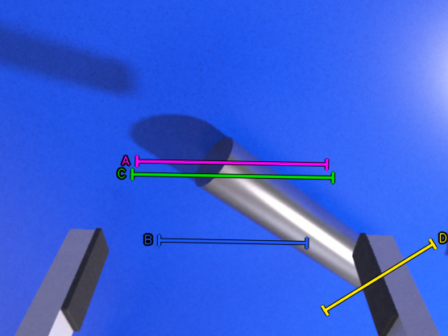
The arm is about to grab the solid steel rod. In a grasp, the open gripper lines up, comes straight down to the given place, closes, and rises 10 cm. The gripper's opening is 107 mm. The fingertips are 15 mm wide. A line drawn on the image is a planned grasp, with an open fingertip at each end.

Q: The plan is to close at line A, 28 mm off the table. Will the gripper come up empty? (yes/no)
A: yes
